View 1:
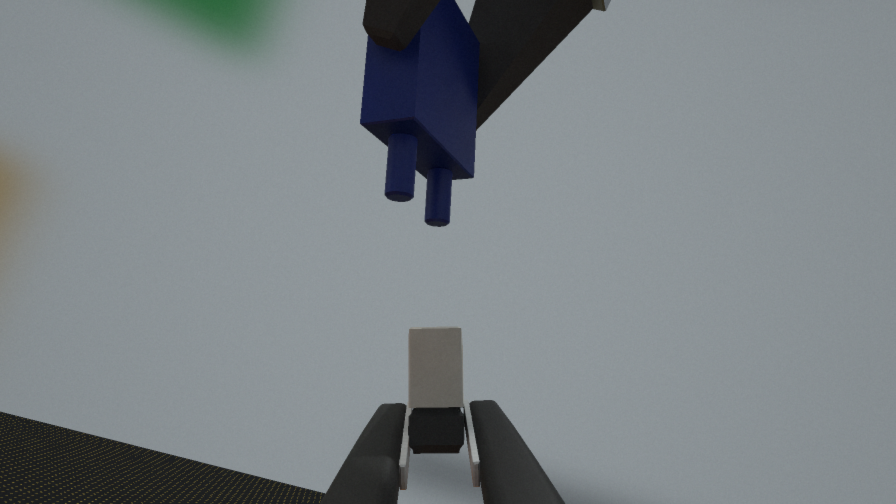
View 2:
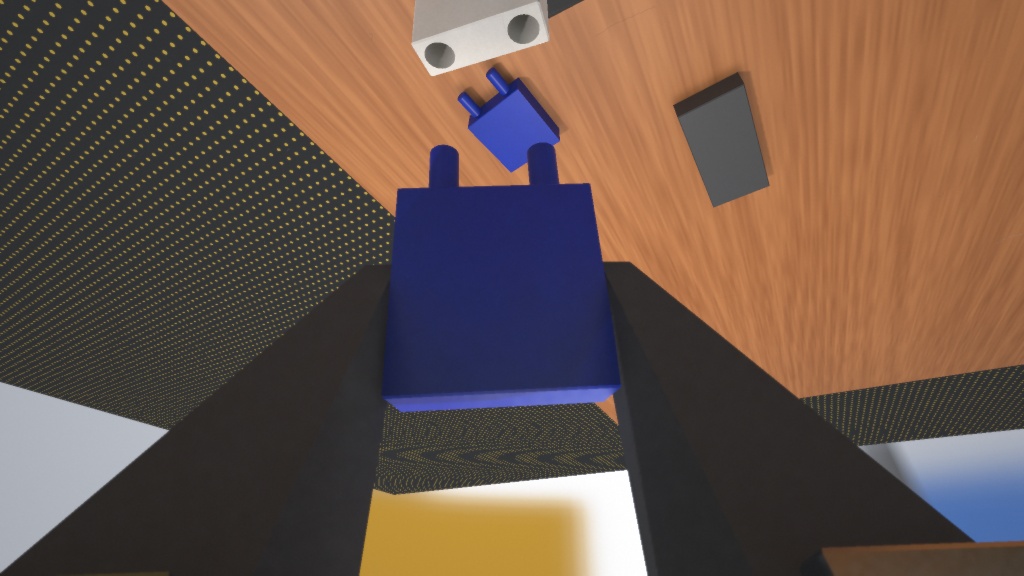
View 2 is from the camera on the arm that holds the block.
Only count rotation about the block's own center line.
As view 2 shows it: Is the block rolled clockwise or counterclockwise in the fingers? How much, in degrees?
0°
